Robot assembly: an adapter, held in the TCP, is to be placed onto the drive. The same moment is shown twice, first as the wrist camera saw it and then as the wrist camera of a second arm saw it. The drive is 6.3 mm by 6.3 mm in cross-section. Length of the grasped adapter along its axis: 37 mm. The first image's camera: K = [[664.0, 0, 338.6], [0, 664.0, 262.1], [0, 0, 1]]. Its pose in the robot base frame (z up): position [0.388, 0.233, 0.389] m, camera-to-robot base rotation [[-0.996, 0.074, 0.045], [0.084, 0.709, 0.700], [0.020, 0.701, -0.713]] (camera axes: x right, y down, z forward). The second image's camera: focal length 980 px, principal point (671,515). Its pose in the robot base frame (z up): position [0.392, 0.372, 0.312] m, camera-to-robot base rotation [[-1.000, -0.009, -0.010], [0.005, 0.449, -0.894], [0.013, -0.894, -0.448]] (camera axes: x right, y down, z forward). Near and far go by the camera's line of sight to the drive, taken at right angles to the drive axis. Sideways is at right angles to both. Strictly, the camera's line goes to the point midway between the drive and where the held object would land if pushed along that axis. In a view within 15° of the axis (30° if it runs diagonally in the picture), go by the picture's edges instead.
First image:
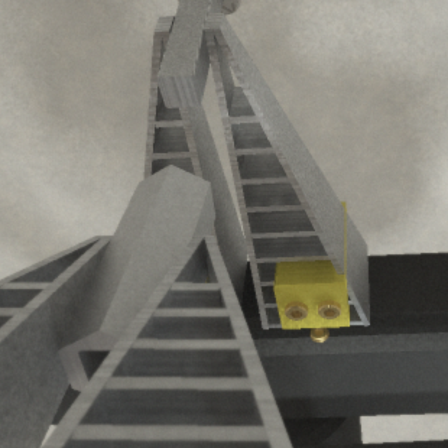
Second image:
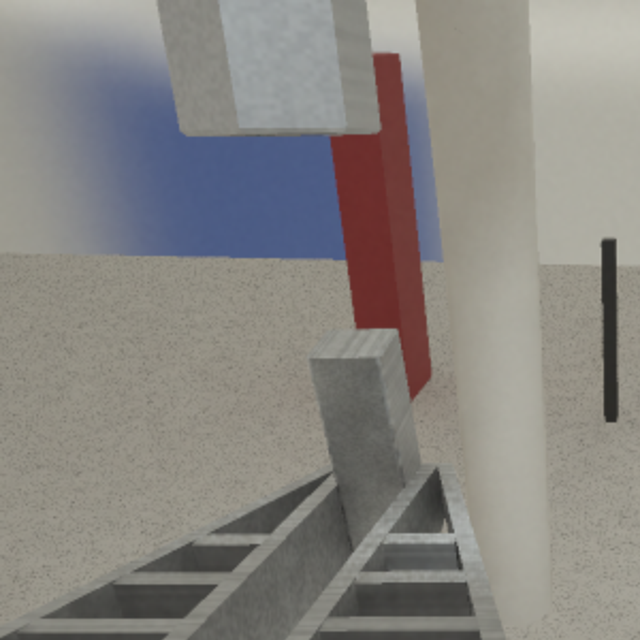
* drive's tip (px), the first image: (179,92)
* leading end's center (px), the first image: (178,199)
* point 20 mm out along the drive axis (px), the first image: (159,172)
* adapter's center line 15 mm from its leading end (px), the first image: (156,256)
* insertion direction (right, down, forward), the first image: [0.00, -0.77, 0.64]
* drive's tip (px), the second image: (353,343)
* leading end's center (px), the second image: (285,134)
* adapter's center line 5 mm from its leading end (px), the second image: (273,55)
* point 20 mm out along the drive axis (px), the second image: (302,92)
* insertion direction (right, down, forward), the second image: [0.02, 0.84, 0.54]
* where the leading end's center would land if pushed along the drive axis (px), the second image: (338,378)
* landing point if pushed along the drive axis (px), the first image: (194,125)
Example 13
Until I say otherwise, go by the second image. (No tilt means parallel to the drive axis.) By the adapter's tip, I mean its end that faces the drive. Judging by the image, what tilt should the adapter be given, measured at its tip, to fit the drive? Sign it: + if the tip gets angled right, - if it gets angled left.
4°
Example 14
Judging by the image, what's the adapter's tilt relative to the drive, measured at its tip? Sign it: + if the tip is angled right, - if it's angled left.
-4°
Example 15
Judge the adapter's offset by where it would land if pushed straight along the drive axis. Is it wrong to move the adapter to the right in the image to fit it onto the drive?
No
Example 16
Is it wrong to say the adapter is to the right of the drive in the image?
Yes
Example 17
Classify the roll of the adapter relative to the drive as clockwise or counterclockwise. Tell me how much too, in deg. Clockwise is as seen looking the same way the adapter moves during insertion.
3° clockwise
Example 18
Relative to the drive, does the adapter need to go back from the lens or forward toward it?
Back from the lens, 7.1 mm.
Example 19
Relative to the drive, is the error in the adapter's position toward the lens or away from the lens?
Toward the lens
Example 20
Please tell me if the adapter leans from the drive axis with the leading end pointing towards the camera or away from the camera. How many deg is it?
11° towards
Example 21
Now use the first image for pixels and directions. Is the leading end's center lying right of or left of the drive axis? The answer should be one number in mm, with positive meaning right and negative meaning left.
3.7
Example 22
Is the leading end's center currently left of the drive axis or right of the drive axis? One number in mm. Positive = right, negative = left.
3.7
